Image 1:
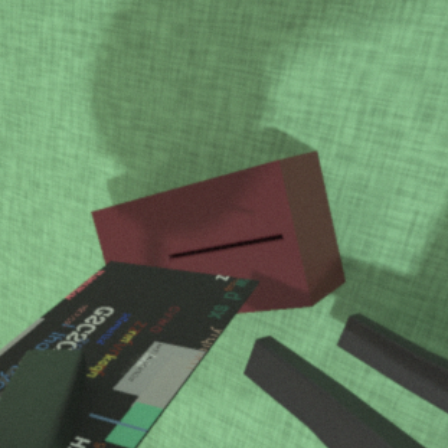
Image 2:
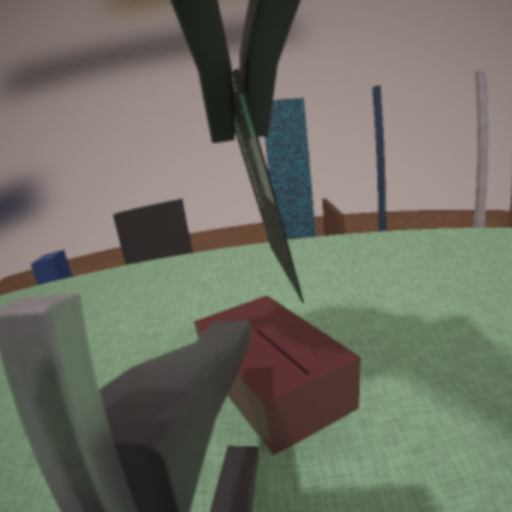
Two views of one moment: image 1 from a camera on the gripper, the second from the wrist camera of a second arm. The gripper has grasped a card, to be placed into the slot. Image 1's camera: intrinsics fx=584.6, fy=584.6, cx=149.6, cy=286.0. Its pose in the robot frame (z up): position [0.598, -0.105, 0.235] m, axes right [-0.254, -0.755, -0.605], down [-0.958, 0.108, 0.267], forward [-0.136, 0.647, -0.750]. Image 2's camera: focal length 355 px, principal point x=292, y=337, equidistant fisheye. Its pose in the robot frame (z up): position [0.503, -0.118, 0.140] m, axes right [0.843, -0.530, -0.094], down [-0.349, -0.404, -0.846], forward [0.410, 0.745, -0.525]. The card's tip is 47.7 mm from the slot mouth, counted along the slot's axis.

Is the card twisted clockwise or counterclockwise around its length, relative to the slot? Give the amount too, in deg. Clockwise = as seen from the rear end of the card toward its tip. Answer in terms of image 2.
Clockwise, 17°

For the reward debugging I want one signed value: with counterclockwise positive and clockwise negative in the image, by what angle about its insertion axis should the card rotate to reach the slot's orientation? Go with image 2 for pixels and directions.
17°

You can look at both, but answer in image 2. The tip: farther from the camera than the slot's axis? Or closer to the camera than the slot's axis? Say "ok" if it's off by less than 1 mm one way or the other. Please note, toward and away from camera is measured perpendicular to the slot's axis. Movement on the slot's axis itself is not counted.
Closer

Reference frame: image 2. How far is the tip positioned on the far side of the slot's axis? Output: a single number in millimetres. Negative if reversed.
-12

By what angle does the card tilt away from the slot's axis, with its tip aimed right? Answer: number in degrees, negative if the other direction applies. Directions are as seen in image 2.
9

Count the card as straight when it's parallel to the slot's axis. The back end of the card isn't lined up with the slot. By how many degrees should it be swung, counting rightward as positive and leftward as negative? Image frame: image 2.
+9°

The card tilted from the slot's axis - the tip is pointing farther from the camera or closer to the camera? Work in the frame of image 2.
Farther

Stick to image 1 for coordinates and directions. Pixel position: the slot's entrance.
x=220, y=247

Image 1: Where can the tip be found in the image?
x=180, y=270

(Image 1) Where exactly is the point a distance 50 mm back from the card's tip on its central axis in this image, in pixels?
x=97, y=353

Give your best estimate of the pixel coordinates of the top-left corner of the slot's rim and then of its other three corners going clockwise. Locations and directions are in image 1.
x=168, y=255, x=279, y=234, x=280, y=239, x=169, y=259

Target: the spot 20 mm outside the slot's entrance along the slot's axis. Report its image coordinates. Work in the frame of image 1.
x=193, y=259

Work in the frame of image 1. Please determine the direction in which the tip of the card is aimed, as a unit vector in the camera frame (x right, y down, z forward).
[0.47, -0.46, 0.75]

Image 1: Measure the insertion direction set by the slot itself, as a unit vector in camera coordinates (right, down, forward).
[0.60, -0.27, 0.75]

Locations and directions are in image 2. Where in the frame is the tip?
x=285, y=271

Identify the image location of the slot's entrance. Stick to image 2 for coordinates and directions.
x=279, y=348

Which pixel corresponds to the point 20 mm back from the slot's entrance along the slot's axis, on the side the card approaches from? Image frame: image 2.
x=275, y=315

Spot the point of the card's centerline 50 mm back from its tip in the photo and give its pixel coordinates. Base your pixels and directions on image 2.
x=253, y=164

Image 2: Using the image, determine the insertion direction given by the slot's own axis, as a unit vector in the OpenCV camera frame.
[0.09, 0.85, 0.53]

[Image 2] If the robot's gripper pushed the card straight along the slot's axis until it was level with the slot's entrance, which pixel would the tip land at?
x=294, y=359

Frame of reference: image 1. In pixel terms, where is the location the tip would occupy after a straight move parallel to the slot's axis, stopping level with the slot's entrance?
x=249, y=240
